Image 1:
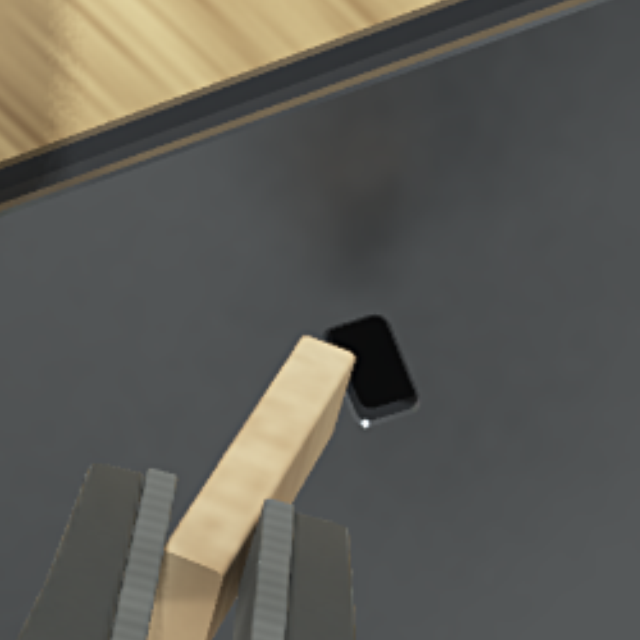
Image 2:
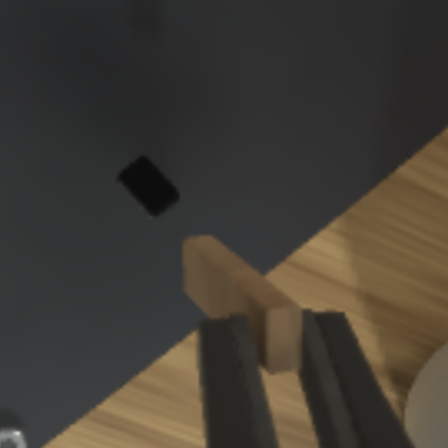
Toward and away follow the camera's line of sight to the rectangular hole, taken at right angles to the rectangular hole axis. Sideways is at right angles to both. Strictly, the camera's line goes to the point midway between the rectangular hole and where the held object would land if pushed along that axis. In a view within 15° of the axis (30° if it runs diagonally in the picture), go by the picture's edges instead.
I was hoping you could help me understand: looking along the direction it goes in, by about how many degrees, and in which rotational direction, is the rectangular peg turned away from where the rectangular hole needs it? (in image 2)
37° clockwise

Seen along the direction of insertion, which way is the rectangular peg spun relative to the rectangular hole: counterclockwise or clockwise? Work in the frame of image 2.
It's spun clockwise.

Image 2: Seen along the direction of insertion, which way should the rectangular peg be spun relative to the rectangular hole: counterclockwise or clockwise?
It should be spun counterclockwise.

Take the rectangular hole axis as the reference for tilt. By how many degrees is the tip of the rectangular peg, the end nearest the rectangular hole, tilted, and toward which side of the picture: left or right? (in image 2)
11° to the left

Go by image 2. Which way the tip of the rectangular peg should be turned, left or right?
It should be turned to the right.

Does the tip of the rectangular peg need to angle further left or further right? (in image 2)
Further right

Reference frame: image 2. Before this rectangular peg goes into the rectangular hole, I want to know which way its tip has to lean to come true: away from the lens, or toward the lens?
Toward the lens

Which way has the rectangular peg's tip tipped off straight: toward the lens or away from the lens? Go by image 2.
Away from the lens, by 3°.

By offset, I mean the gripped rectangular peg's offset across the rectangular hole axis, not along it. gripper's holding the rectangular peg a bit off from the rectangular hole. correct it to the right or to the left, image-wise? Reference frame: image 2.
to the left

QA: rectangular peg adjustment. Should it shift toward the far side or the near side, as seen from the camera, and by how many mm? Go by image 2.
Near side, 7 mm

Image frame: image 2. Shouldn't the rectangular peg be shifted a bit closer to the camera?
Yes

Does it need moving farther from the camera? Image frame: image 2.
No.
